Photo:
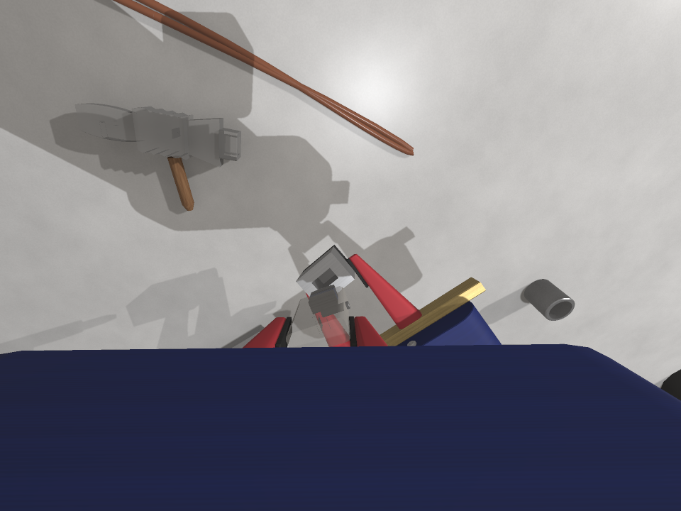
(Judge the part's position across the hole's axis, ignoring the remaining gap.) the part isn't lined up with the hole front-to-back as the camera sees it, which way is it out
back, away from the camera
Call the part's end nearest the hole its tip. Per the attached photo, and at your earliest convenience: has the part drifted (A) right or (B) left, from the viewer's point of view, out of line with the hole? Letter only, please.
A
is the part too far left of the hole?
no
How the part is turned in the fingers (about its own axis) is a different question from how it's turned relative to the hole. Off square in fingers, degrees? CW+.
-19.0°
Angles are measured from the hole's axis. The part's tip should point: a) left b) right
b
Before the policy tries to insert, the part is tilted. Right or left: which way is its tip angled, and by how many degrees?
Left, 3.4 degrees
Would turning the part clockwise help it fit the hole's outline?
No.
